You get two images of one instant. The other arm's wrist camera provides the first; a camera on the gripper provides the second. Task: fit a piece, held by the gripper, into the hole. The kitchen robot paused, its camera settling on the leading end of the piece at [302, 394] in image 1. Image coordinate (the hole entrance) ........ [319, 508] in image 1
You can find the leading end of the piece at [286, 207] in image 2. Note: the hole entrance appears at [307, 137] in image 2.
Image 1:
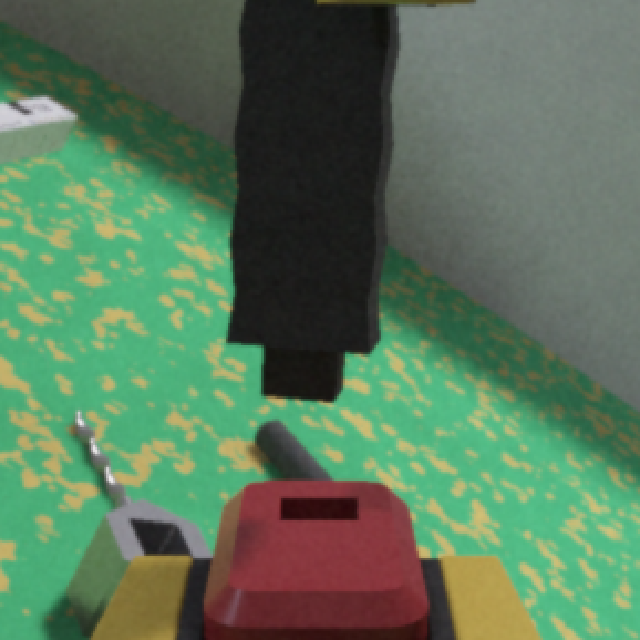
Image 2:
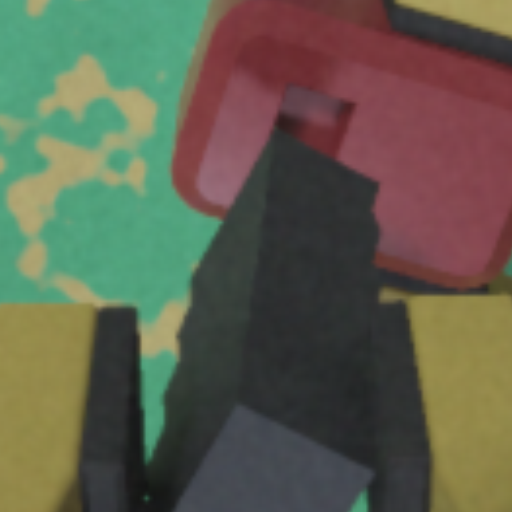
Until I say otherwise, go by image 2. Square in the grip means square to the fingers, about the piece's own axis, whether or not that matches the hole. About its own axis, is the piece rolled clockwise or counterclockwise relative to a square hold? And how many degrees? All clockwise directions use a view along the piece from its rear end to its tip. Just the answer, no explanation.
Clockwise, 29 degrees
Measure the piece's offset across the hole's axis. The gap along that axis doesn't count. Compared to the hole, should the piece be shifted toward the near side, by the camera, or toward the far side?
Toward the near side, 1.1 mm.
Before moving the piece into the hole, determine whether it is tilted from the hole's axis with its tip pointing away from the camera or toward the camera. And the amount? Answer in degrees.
Away, 4 degrees
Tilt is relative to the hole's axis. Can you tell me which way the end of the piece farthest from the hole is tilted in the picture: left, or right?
Left
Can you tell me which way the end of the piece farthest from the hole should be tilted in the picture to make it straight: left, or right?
Right
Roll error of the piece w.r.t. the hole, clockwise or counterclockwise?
Clockwise
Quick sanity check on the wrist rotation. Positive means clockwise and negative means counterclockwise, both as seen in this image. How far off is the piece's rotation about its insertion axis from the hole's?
10°
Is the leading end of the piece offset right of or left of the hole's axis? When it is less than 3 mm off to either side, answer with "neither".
neither
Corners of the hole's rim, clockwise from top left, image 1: [281, 497], [356, 497], [358, 519], [279, 519]
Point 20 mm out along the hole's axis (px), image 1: [319, 323]
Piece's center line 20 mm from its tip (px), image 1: [312, 200]
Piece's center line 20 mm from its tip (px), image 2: [275, 306]
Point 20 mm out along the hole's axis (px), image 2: [311, 236]
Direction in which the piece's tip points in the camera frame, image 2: [0.07, -0.37, 0.93]
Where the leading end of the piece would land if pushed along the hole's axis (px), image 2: [285, 149]
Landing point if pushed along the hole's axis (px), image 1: [303, 503]
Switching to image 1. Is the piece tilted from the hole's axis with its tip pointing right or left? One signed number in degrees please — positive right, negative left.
-3
